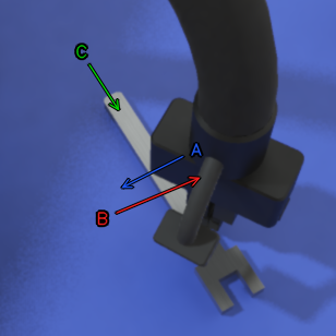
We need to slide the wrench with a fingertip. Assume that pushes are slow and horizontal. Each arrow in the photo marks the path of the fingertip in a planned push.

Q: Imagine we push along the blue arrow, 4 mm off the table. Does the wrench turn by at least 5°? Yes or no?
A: Yes
